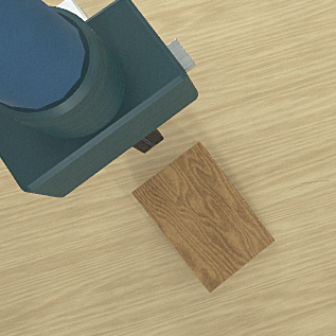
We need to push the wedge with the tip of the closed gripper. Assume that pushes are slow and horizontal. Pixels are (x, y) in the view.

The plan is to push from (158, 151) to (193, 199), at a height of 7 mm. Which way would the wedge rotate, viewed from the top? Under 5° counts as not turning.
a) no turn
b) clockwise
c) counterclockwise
a
